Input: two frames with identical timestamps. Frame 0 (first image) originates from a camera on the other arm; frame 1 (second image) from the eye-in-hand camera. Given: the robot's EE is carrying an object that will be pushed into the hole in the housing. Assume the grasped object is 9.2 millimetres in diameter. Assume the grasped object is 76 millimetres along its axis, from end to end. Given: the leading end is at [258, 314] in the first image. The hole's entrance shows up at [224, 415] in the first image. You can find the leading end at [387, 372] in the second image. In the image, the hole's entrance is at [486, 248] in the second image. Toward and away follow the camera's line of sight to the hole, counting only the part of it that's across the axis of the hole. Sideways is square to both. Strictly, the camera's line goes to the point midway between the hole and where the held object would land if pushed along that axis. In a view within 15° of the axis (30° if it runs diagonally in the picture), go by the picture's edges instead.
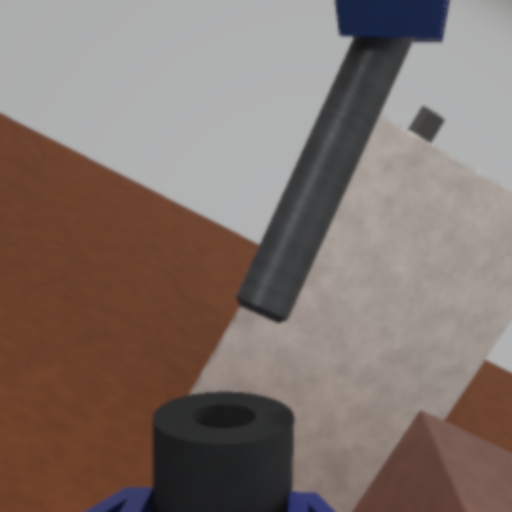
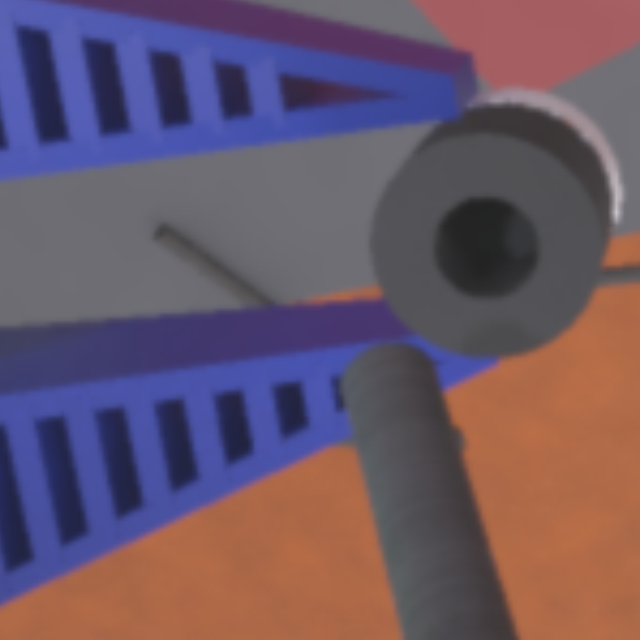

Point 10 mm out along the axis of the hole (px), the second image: [473, 273]
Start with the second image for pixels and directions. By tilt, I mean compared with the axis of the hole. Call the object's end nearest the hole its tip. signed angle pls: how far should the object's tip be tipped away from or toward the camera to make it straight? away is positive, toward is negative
+10°
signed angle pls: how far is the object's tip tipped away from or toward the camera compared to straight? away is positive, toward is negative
-10°
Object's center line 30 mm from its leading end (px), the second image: [446, 585]
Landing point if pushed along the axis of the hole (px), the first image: [256, 434]
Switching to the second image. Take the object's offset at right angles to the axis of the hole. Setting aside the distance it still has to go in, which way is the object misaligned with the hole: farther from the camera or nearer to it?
Farther
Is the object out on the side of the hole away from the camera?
Yes
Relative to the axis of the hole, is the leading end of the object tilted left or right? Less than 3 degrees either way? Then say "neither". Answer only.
Left
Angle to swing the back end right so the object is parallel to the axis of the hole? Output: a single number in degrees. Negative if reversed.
-26
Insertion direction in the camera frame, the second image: [0.00, -0.25, 0.97]
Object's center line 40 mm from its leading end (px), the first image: [360, 90]
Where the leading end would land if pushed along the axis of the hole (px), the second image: [421, 312]
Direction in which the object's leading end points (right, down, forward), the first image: [-0.41, 0.91, -0.06]
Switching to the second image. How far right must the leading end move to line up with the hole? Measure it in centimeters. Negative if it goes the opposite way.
0.28
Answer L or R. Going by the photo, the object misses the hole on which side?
L
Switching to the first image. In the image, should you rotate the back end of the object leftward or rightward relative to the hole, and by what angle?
Leftward, 24°
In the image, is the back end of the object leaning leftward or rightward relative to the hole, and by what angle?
Rightward, 24°
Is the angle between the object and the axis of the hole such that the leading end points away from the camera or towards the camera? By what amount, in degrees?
Towards, 15 degrees
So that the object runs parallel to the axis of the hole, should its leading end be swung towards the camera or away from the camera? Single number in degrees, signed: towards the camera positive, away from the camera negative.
-15
